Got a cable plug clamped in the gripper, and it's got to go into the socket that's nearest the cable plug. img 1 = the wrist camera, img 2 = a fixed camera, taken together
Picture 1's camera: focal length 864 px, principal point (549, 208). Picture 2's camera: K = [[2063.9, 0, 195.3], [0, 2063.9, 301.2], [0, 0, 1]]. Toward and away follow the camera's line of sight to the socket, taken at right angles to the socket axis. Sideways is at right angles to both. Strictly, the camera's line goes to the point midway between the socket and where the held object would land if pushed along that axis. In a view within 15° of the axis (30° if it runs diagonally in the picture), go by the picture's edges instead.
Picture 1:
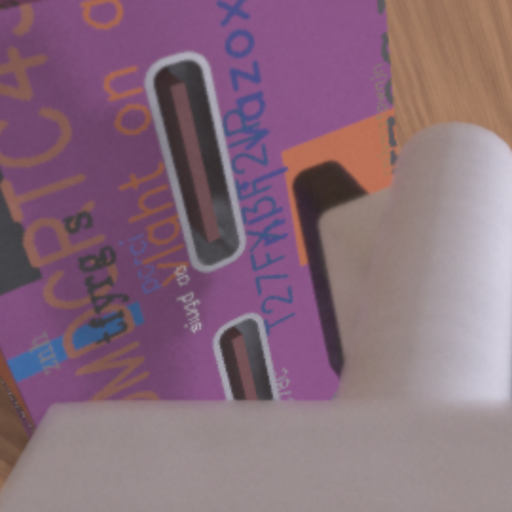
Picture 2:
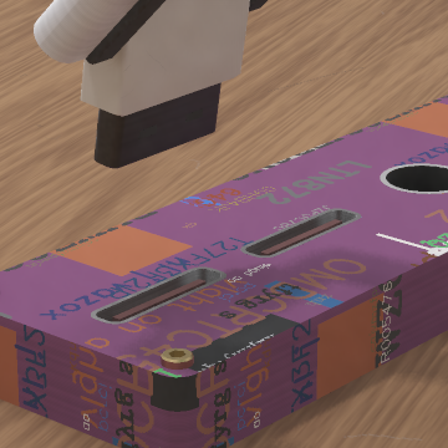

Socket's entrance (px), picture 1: (199, 169)
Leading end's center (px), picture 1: (334, 272)
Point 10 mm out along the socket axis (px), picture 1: (237, 200)
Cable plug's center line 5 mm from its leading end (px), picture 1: (354, 296)
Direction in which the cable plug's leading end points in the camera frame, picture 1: [-0.61, -0.49, 0.63]
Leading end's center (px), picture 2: (155, 145)
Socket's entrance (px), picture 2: (160, 294)
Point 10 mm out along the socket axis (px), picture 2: (159, 245)
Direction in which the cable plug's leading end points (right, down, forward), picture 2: [-0.11, 0.89, 0.45]
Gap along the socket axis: 29.0 mm
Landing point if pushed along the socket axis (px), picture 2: (158, 290)
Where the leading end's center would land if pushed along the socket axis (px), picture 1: (212, 172)

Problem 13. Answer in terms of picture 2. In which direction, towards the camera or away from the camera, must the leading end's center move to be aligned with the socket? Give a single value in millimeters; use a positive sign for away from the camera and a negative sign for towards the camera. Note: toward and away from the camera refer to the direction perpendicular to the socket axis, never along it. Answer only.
-2.0

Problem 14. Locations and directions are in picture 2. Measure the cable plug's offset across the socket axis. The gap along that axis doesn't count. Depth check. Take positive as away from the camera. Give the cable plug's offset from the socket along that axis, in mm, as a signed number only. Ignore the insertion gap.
+2.0

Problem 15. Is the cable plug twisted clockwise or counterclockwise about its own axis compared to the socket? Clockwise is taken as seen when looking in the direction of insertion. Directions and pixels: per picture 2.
Counterclockwise

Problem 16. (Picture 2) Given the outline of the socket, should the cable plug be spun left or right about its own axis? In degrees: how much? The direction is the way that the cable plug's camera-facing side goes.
Left, 3°

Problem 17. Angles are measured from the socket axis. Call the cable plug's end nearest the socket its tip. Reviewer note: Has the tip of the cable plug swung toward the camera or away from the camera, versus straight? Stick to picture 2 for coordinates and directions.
The tip has swung 4° away from the camera.

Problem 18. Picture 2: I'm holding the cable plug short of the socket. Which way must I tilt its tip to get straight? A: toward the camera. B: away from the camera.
A

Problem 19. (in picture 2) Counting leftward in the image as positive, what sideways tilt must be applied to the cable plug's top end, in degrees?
7°
